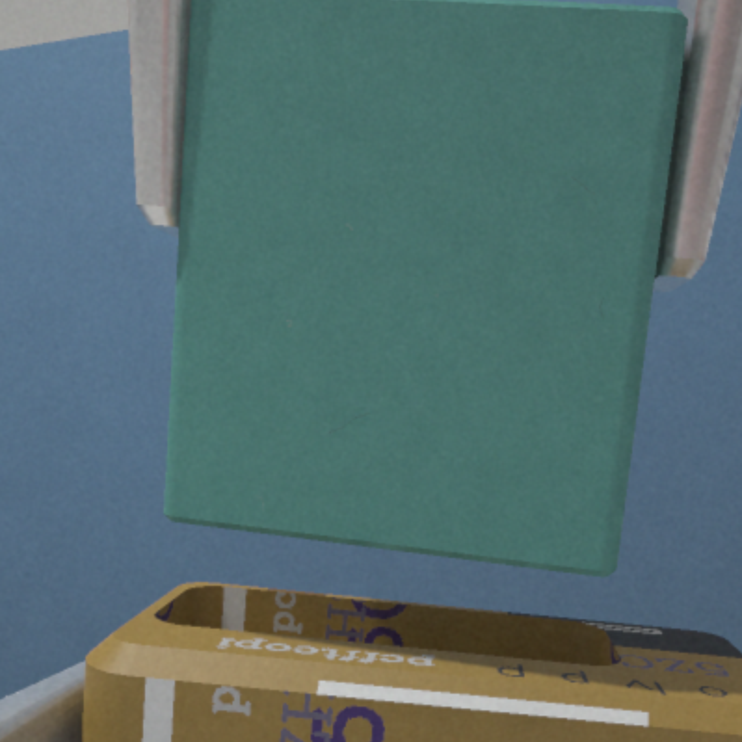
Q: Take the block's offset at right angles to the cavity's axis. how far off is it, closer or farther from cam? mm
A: closer, 6.7 mm
